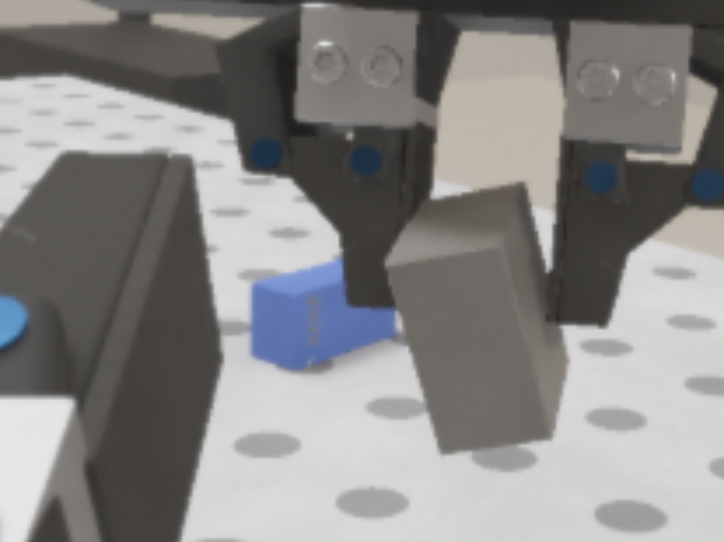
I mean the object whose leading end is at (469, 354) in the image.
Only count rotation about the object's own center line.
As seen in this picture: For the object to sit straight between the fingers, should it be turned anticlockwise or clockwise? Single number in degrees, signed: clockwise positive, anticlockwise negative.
15.5
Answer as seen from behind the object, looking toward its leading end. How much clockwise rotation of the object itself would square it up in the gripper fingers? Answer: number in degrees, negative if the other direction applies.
-15.5
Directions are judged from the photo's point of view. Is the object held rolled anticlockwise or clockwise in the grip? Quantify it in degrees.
anticlockwise, 15.5 deg
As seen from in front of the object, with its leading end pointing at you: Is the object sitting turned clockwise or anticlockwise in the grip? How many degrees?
anticlockwise, 15.5 deg
